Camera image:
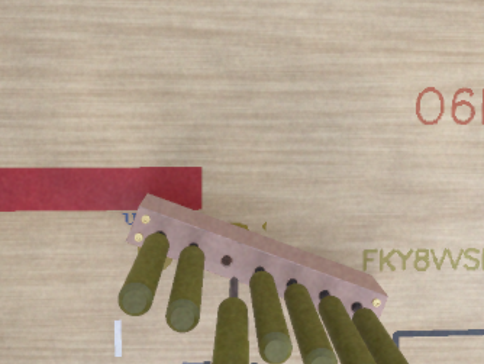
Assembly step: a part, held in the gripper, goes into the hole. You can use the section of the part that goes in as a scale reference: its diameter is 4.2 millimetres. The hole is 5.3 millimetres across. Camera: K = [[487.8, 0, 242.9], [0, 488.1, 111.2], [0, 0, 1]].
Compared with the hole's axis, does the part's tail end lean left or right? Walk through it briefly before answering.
Tip at [234, 276]
50 mm back along its center line: [232, 324]
If it were straight, that would be at [238, 327]
The difference has a component of 5.5 px left
At about 2.58 px/mm, that's 5.5 / 2.58 = 2.1 mm
Its tail end leans asin(2.1 / 50) = 2° that way, so its tip points right
Final answer: Left

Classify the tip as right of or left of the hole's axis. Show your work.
Tip at [234, 276], hole at [226, 260]
Gap along the axis ≈ 9.5 mm
Pushed straight in, it lands at [233, 269]
Its miss has a component of 6.5 px right
Scale that way ≈ 1.96 px/mm
Offset = 6.5 / 1.96 = 3.3 mm
Final answer: Right

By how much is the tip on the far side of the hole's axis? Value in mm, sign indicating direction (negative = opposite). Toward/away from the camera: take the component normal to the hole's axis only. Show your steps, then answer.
Tip at [234, 276], hole at [226, 260]
Gap along the axis ≈ 9.5 mm
Pushed straight in, it lands at [233, 269]
Its miss has a component of 9.0 px away from the camera
Scale that way ≈ 1.92 px/mm
Offset = 9.0 / 1.92 = 4.7 mm
Final answer: 4.7

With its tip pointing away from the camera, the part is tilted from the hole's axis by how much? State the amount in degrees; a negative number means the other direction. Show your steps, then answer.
If it were straight, the part would be seen about 22° from end-on
It's seen about 20° from end-on
Its tail end leans 22 - 20 = 2° toward the camera, so its tip points away from the camera
Final answer: 2

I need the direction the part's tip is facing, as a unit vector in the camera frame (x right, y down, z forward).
[0.00, -0.03, 1.00]
